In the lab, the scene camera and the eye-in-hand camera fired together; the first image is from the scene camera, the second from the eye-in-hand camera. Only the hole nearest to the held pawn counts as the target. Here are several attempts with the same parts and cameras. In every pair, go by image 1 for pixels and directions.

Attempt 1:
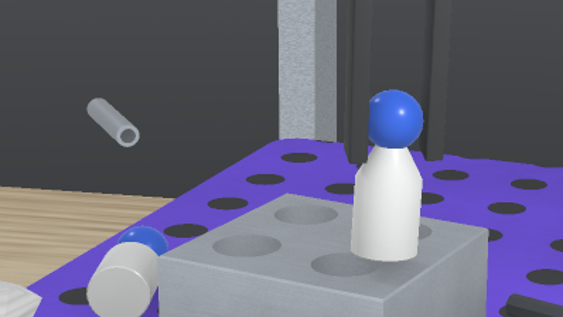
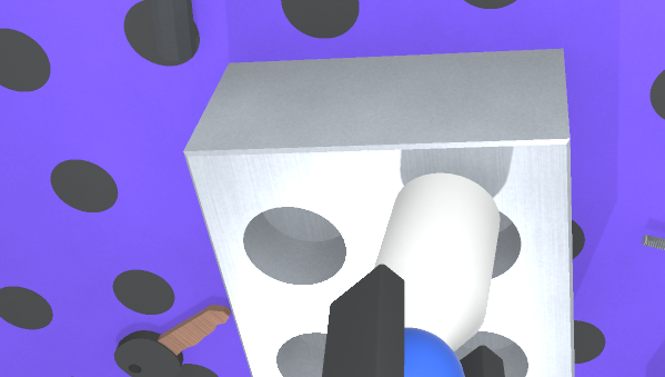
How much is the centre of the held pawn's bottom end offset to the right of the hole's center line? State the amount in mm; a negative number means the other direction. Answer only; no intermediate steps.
+12.4
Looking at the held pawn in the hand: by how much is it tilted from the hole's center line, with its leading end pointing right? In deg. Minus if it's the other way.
-3
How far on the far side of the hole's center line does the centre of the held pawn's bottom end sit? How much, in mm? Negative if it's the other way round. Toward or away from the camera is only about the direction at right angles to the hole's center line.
-3.3
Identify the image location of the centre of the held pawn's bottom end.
(383, 252)
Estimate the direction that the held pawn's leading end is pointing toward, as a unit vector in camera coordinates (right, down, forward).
[-0.10, 0.97, 0.23]
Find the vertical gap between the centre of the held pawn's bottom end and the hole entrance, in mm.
5.3 mm

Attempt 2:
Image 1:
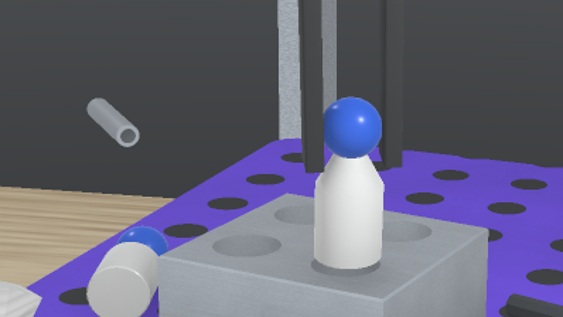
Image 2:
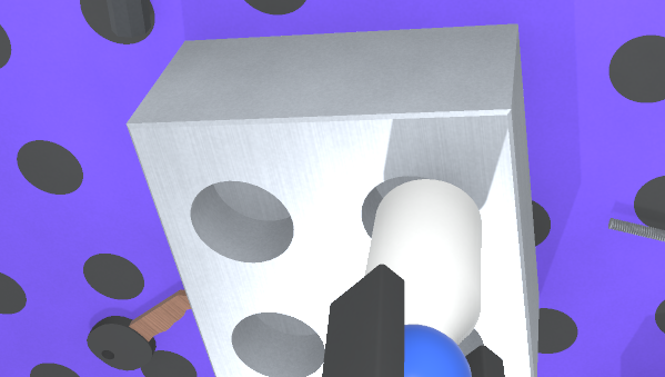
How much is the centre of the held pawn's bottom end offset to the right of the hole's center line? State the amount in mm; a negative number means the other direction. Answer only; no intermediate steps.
+0.6
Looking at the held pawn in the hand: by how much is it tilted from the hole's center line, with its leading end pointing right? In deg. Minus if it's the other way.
-1
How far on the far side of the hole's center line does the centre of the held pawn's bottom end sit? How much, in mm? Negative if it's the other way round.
-4.8
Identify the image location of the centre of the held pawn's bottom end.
(347, 255)
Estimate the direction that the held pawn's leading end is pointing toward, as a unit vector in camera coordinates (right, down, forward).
[-0.09, 0.92, 0.37]
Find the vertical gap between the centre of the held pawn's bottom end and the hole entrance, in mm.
4.7 mm
